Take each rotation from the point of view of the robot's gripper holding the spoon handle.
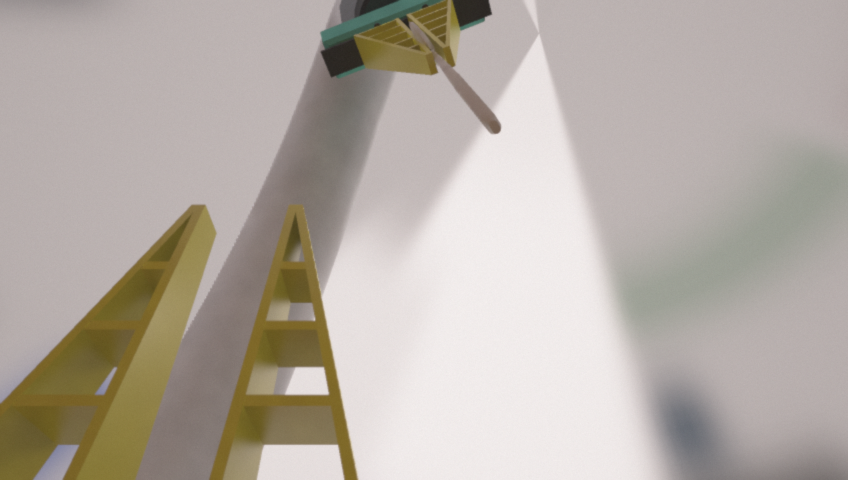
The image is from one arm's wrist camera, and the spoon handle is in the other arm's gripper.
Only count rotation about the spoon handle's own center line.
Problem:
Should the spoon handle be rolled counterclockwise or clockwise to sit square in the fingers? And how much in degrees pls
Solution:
17 degrees counterclockwise
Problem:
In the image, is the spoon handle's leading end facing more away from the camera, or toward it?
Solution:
Toward
